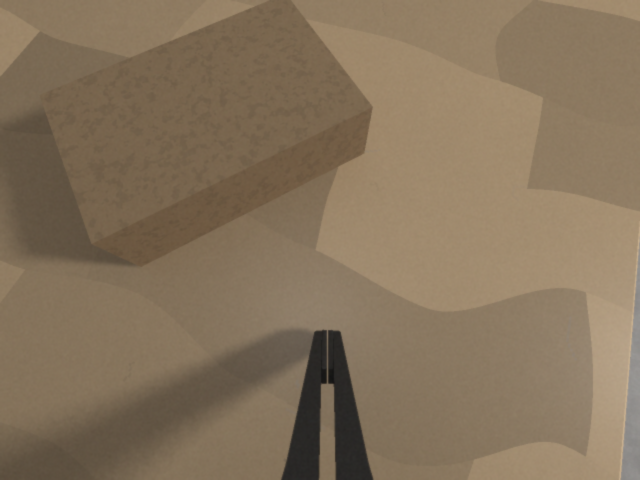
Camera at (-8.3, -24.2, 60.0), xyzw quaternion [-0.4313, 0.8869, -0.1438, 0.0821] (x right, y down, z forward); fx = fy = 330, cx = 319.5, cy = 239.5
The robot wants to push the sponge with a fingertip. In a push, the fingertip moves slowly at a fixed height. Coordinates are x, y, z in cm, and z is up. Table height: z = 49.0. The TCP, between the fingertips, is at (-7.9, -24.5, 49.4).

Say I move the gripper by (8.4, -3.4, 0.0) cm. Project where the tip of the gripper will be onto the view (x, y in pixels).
(264, 108)

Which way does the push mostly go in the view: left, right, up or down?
up

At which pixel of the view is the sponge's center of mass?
(215, 126)

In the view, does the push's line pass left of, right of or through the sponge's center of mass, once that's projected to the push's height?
Right of it

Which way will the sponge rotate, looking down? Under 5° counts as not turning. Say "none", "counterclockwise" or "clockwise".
counterclockwise

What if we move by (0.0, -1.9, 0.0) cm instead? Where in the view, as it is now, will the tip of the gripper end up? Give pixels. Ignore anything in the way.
(372, 299)

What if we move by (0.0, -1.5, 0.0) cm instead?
(364, 307)
